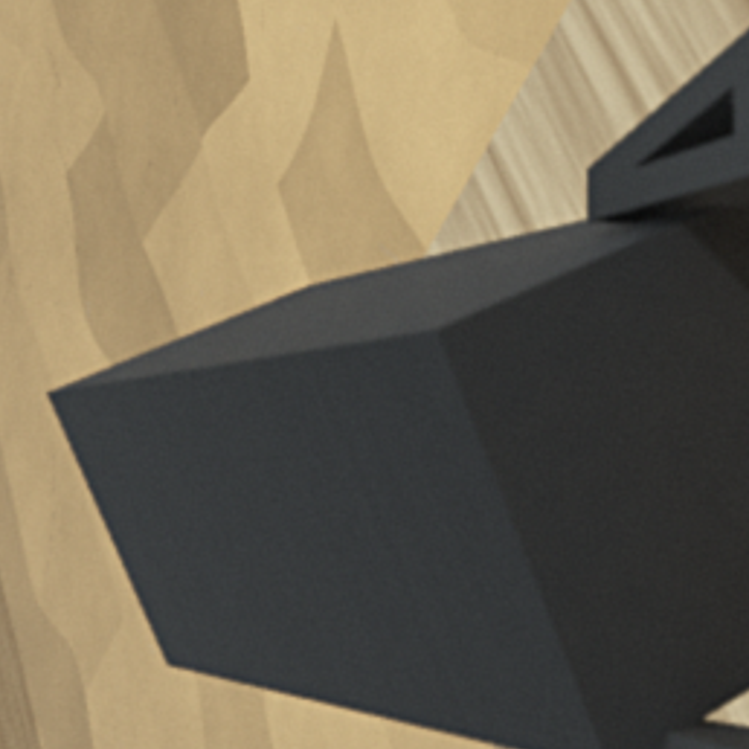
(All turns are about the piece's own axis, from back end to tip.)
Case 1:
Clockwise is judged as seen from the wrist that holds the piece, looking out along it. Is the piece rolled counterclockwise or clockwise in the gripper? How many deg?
counterclockwise, 23°

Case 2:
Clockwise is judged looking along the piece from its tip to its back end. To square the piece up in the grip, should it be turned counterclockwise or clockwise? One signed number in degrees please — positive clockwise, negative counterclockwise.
-23
